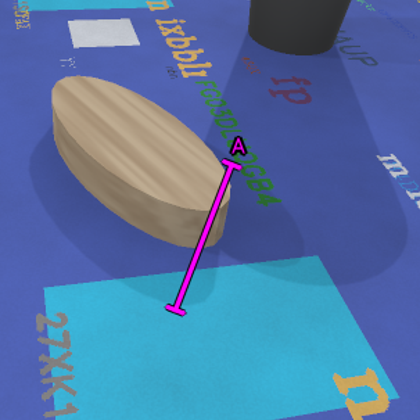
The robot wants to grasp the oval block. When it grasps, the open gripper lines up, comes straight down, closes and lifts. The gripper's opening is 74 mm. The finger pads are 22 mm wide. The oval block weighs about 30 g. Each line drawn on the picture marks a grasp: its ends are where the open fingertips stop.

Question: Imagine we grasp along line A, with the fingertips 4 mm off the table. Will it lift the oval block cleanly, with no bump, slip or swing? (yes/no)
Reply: no
